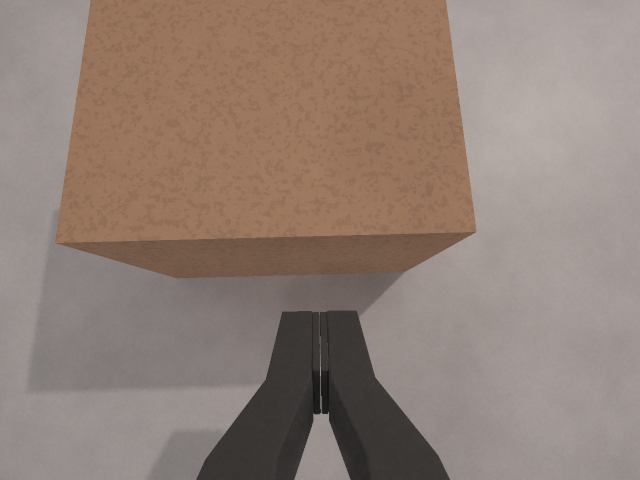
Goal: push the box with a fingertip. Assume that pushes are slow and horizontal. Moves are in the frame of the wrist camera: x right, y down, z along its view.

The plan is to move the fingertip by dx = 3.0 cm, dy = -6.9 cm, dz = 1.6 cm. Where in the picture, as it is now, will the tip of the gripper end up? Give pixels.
[403, 129]

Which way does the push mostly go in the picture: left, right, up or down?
up

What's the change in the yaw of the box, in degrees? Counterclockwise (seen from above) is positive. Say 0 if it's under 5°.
33
